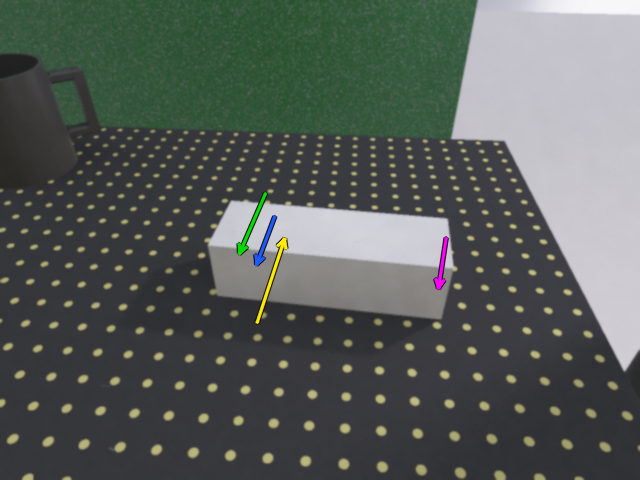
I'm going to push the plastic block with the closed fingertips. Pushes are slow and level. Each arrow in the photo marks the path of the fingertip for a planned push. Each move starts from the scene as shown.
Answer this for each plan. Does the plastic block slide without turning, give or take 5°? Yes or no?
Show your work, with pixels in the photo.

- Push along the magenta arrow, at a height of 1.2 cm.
Center of mass: [331, 257]
Path: [446, 238] to [438, 287]
Looking along the push, its line passes 6.9 cm left of the center of mass.
Pushing on the left turns it clockwise.
Answer: No

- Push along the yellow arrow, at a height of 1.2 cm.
Center of mass: [331, 257]
Path: [257, 322] to [284, 239]
Looking along the push, its line passes 3.6 cm left of the center of mass.
Pushing on the left turns it clockwise.
Answer: No
